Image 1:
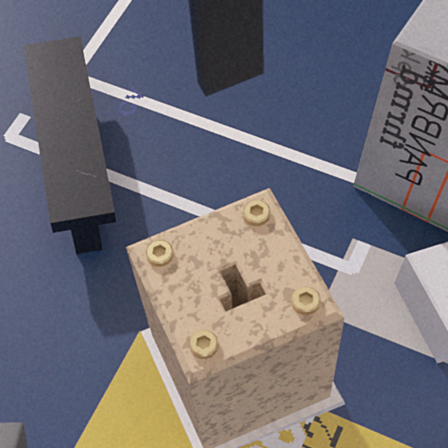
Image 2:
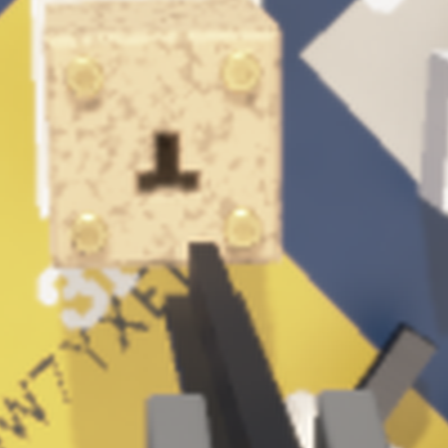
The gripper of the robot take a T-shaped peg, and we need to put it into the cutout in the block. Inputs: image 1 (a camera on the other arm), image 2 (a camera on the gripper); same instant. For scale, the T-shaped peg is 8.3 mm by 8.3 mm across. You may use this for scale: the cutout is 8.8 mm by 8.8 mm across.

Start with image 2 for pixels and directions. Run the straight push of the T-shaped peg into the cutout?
Yes. It's lined up and straight, so slide it straight in.
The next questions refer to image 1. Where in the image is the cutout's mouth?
(236, 284)
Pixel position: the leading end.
(221, 63)
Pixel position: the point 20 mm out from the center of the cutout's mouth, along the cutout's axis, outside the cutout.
(232, 230)
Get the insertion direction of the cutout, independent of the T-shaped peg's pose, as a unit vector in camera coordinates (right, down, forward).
[0.11, 0.43, 0.89]
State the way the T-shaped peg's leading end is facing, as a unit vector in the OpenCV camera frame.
[0.11, 0.44, 0.89]
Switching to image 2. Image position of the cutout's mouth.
(167, 164)
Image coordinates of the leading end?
(202, 279)
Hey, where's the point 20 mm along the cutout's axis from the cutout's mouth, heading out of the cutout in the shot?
(176, 194)
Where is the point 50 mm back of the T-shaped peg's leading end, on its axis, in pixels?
(251, 432)
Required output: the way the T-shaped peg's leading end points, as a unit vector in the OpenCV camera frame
[0.03, -0.19, 0.98]
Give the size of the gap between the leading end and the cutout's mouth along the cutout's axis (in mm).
62.1 mm
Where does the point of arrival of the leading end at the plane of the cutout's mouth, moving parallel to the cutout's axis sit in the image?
(167, 165)
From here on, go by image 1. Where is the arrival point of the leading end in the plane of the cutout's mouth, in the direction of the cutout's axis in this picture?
(237, 284)
